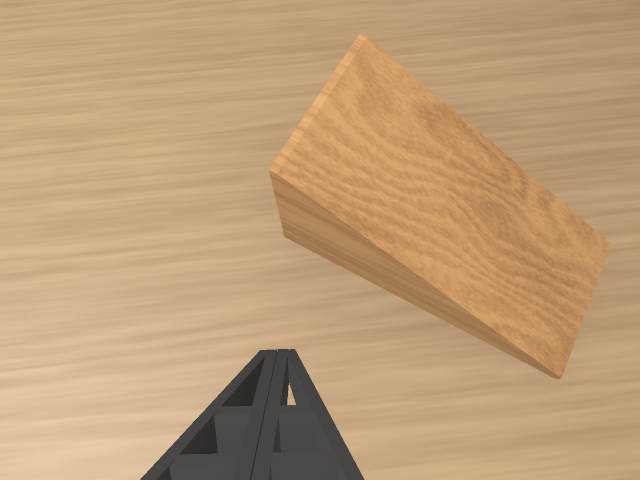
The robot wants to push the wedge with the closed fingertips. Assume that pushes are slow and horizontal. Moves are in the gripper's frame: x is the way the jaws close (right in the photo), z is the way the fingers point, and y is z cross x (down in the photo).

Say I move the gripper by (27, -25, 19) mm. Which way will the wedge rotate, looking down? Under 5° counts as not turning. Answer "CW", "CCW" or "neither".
neither

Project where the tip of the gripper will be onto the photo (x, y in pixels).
(392, 225)

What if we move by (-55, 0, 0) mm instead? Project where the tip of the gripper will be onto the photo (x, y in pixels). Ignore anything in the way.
(28, 366)

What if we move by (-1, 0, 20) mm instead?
(279, 319)
